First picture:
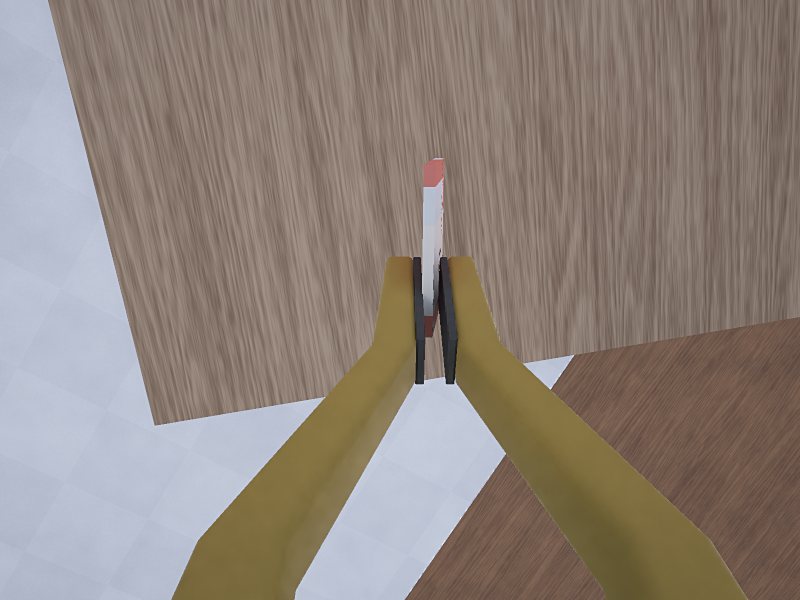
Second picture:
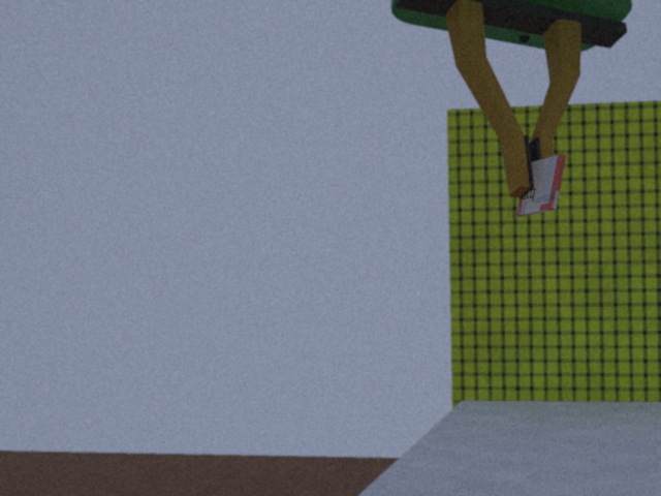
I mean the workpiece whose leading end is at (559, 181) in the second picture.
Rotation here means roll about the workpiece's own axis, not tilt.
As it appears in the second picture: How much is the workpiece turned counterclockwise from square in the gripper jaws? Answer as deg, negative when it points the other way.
-8
